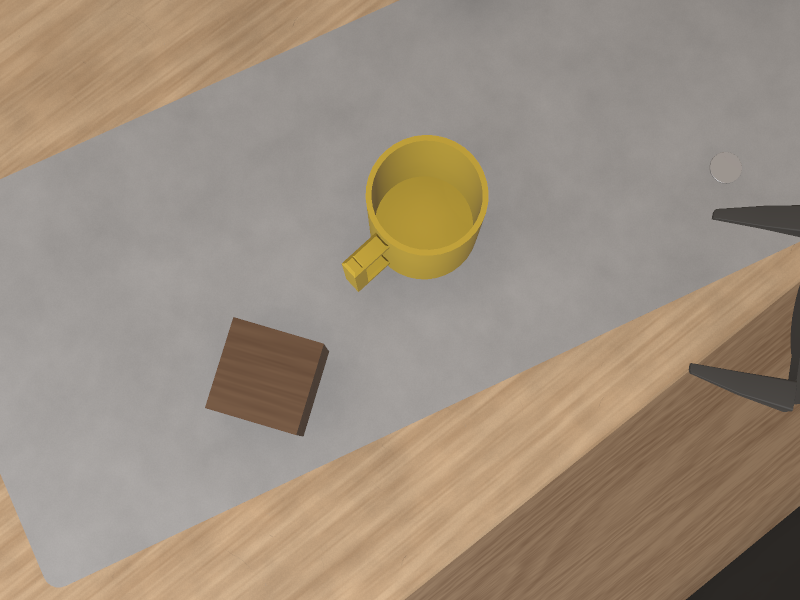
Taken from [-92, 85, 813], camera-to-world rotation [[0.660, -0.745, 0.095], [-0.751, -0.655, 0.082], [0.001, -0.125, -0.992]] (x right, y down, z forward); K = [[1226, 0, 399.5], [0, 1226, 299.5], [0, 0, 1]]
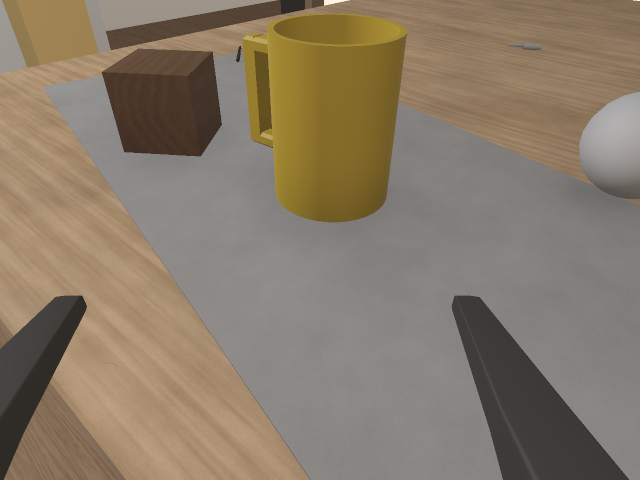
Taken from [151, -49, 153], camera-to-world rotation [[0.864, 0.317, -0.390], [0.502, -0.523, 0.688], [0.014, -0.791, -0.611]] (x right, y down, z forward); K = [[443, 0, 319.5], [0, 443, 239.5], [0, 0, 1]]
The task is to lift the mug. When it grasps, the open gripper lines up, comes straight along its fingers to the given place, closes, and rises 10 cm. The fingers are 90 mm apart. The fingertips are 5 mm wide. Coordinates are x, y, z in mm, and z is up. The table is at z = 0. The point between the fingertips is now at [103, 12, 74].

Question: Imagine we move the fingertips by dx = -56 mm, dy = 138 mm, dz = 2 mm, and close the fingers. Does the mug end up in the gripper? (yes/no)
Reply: no

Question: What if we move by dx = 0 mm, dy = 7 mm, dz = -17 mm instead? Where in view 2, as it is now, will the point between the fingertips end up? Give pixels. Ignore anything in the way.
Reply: [288, 327]

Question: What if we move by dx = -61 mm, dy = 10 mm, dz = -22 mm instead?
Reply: [145, 262]
